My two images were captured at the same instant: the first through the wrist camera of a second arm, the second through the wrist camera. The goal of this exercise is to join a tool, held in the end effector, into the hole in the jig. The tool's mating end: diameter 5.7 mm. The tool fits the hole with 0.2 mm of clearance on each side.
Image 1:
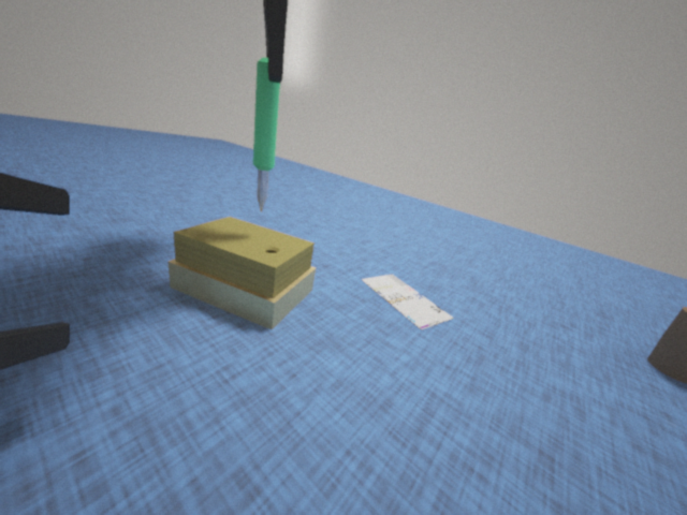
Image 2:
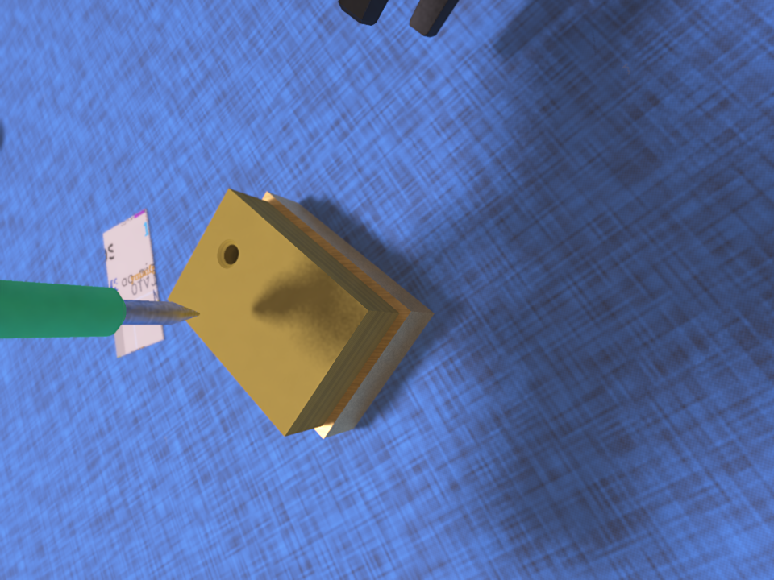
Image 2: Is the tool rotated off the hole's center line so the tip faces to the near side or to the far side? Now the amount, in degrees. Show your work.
If it were straight, the tool would be seen about 49° from end-on
It's seen about 49° from end-on
Its back end leans 49 - 49 = 0°
Answer: 0°
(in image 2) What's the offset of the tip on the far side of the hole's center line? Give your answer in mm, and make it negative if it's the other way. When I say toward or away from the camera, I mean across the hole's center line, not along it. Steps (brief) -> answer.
Image 2: tip at [198, 314], hole at [228, 253]
Image 1: tip at [261, 212], hole at [271, 249]
Let g be the gap along the axis, d the offset away from image 2's camera, and s the offset downward in image 2
s ≈ 17.3 mm
In image 2 it looks 4.4 mm out along the axis: 0.73 g + 0.68 d - 0.05 s = 4.4
In image 1 it looks -6.8 mm across the axis (right is positive): 1.0 d + 0.03 s = -6.8
Solving: g = 14.0 mm, d = -7.3 mm
Answer: -7.3
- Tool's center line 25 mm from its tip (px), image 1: [263, 164]
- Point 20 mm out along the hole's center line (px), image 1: [274, 212]
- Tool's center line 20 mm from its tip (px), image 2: [126, 312]
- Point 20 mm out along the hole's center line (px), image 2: [169, 242]
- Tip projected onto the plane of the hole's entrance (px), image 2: [238, 315]
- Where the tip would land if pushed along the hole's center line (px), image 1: [259, 236]
